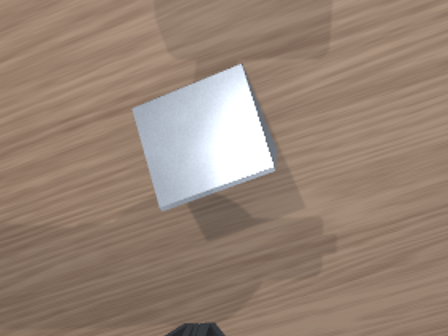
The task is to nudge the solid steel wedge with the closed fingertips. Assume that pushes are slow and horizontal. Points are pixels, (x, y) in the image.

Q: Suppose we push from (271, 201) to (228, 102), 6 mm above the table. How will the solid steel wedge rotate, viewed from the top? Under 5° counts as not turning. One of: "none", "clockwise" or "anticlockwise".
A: anticlockwise
